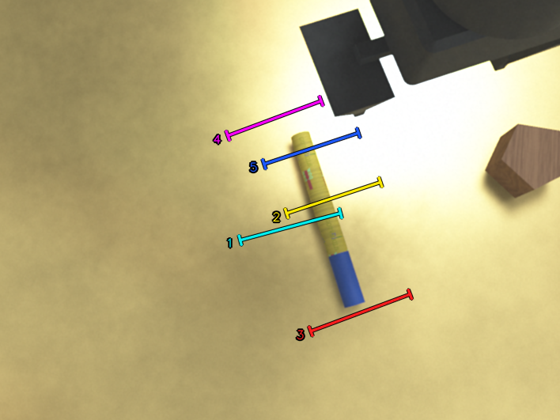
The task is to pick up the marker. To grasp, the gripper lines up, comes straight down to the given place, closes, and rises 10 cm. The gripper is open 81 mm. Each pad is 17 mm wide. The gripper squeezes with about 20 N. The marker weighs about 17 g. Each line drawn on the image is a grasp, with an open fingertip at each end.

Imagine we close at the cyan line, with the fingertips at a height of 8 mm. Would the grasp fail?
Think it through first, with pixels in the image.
Open fingertips: [240, 240] and [340, 213]
Way in: clear.
The fingers overlap it by 8 mm from their tips.
Width at the pads: 15 mm
Once gripped, the pads press on it head-on.
Weight: about 17 g
Center of mass: [326, 217], 1 mm horizontally from the middle of where it's gripped
The pads can hold that.
Answer: No.
